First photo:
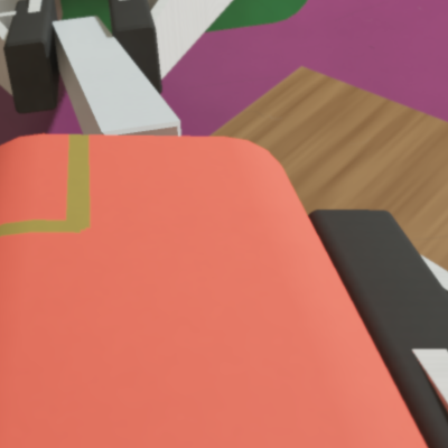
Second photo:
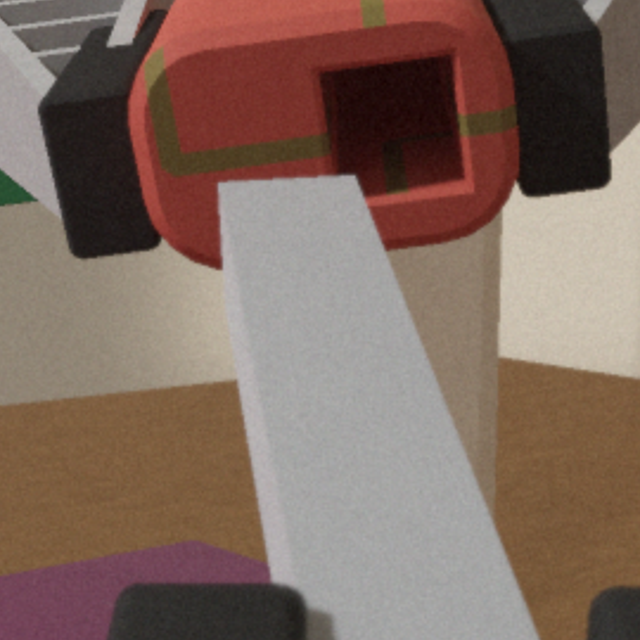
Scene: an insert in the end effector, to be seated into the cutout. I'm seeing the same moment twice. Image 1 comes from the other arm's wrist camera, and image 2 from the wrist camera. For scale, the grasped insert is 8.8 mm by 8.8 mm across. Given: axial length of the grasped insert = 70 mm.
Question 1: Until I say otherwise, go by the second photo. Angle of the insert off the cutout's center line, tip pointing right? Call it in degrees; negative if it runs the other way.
-7.2
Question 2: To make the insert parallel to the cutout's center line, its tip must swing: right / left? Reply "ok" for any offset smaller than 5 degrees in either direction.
right
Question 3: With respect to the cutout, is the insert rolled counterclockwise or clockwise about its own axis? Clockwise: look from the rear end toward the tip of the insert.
clockwise
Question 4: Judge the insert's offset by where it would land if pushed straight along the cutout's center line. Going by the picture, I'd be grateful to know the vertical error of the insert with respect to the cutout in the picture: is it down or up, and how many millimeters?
Down, 3 mm
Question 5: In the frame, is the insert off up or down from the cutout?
down
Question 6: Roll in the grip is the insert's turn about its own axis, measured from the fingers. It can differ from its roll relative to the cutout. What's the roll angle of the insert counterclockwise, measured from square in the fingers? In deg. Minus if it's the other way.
1.8
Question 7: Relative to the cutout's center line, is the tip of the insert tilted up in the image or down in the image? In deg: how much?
up, 5.0 degrees
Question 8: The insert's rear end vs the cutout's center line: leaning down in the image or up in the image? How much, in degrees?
down, 5.0 degrees
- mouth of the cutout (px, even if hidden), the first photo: (74, 218)
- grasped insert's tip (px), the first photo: (145, 164)
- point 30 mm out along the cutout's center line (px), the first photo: (76, 99)
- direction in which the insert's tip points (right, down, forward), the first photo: [0.15, 0.35, -0.93]
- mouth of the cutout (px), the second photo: (393, 131)
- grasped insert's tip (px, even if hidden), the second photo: (288, 240)
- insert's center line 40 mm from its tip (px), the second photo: (379, 574)
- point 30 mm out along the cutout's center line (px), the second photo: (410, 256)
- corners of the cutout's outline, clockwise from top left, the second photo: (318, 74), (451, 55), (467, 186), (337, 204)
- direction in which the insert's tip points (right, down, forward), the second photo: [-0.17, -0.50, 0.85]
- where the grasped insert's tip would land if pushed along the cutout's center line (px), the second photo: (293, 175)
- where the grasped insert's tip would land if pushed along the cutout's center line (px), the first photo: (157, 240)
